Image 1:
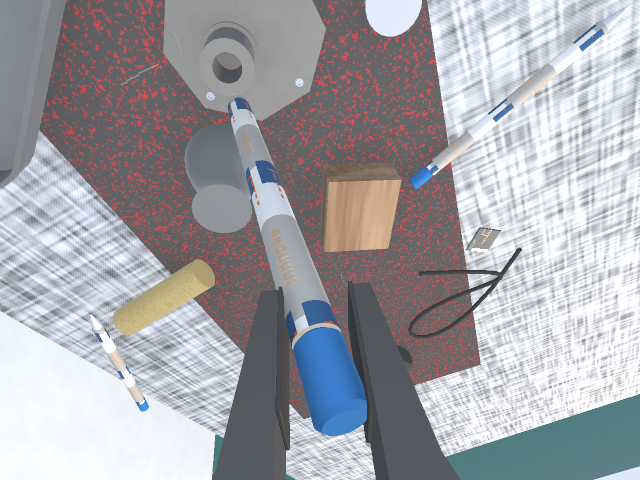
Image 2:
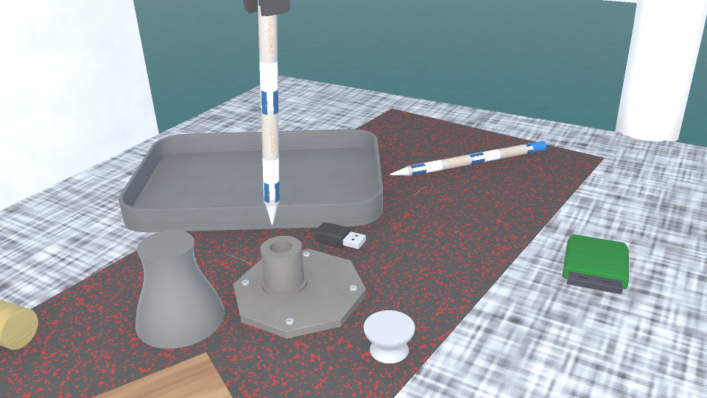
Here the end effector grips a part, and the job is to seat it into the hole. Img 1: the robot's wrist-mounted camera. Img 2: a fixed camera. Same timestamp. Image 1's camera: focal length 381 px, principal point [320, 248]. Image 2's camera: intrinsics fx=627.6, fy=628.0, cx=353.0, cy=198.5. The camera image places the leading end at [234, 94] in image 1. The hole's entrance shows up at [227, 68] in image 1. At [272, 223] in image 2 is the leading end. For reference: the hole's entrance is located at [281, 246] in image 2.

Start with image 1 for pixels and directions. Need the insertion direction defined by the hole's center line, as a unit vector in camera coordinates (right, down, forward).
[-0.13, -0.64, 0.76]
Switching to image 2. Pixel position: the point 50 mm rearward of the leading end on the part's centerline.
[270, 150]
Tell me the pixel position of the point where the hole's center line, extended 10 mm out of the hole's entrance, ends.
[279, 232]
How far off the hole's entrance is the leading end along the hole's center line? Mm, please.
20 mm
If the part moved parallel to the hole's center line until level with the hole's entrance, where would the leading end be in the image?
[275, 252]
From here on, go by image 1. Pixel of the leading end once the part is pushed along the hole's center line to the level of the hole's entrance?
[236, 80]
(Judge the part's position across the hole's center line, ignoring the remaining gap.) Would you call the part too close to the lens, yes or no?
No
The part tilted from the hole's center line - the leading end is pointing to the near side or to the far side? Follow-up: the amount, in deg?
Far side, 3°
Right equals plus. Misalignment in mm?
5 mm
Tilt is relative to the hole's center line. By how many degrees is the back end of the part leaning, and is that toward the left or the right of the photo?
8°, toward the right.
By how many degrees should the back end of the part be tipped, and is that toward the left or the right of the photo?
8°, toward the left.
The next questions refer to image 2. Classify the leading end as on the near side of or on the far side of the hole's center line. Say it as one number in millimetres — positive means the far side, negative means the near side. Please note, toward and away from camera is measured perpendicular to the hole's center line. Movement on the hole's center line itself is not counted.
-5
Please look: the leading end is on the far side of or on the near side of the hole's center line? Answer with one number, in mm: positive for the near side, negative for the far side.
5
